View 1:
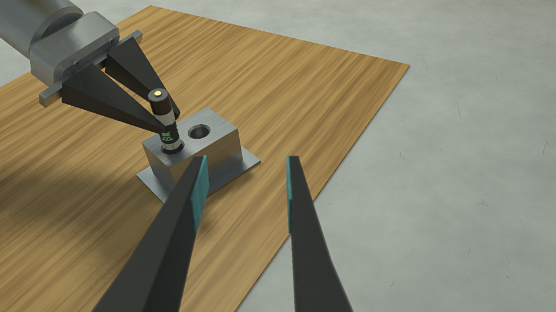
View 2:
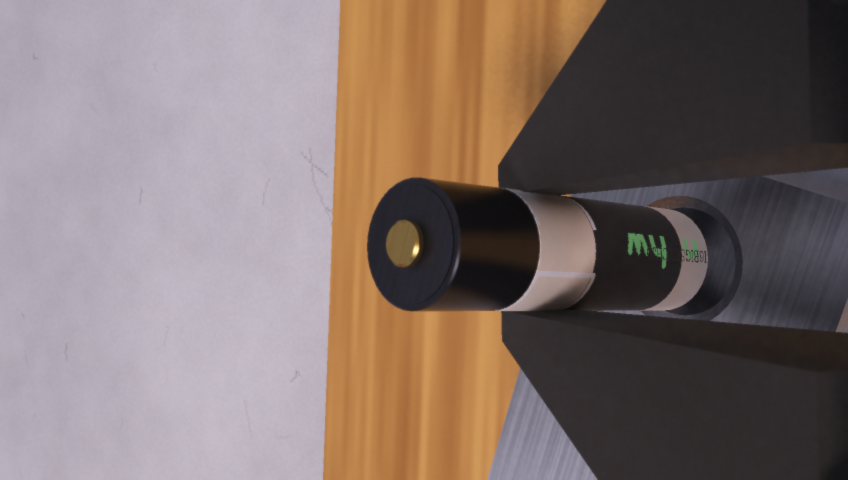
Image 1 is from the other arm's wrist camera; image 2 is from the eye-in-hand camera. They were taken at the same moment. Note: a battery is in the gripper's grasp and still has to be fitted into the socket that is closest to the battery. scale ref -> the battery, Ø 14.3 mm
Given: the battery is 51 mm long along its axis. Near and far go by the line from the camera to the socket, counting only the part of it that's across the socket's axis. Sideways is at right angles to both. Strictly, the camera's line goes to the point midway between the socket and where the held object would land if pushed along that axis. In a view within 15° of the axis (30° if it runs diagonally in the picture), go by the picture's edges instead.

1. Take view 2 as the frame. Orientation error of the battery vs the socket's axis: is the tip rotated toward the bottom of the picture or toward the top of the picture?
Down
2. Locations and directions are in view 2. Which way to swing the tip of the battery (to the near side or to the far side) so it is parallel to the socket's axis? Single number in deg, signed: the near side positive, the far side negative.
-6
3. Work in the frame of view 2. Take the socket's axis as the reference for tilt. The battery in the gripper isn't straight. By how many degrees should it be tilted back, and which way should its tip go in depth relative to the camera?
6°, tip away from the camera
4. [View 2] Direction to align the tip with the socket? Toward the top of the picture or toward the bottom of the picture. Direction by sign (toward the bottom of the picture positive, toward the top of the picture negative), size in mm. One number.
0
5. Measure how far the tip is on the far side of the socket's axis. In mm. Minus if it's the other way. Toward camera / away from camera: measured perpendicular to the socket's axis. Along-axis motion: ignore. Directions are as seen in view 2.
0
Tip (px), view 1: (171, 143)
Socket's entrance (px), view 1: (172, 146)
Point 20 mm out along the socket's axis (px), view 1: (166, 126)
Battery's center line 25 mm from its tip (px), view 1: (165, 120)
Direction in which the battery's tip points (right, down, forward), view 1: [0.00, 0.65, 0.76]
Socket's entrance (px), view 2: (678, 261)
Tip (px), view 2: (663, 259)
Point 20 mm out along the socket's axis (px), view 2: (611, 266)
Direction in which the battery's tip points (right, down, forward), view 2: [0.71, 0.05, 0.70]
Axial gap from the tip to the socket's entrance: 4 mm
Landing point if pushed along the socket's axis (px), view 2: (674, 259)
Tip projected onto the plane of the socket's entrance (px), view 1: (172, 146)
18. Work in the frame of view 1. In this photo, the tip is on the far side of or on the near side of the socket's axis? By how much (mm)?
1 mm to the near side
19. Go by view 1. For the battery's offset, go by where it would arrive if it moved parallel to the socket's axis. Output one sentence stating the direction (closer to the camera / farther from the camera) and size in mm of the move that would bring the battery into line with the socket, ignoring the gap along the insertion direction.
Move it 1 mm farther from the camera.
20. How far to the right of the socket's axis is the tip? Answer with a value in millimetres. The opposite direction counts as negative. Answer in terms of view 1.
0
